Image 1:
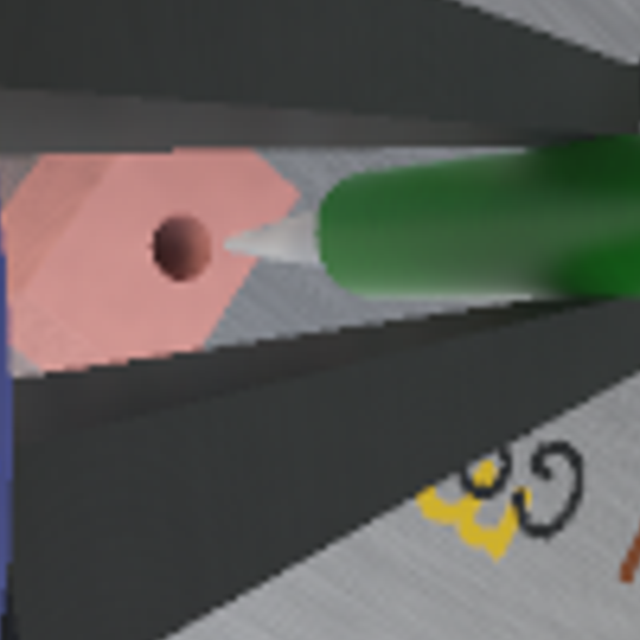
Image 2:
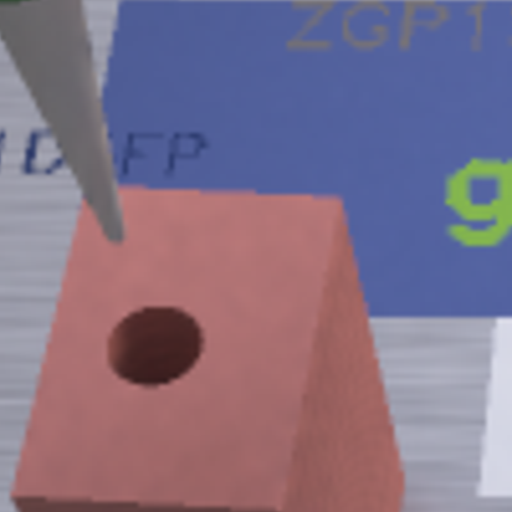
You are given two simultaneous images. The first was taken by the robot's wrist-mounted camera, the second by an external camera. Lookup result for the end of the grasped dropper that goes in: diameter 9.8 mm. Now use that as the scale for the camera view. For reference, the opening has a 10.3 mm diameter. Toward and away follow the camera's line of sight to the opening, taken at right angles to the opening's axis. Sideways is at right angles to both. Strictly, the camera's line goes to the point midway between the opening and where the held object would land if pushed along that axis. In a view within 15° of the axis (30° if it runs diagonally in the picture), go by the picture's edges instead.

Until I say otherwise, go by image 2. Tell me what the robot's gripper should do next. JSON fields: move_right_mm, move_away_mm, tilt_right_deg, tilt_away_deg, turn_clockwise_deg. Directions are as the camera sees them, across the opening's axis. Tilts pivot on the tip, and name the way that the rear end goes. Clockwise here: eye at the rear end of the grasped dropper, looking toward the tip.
{"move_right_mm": 0.1, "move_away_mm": -0.1, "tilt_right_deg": 0, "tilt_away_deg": 0, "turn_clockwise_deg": 0}
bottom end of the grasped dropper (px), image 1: (229, 244)
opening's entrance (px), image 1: (182, 247)
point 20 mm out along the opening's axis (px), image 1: (232, 242)
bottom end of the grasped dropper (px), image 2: (116, 236)
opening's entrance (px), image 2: (154, 345)
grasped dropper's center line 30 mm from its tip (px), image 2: (45, 33)
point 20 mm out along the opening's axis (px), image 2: (114, 228)
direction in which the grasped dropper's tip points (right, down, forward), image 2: [0.05, 0.50, 0.86]
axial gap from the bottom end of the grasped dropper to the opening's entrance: 19 mm
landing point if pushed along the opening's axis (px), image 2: (153, 344)
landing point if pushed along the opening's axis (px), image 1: (182, 248)
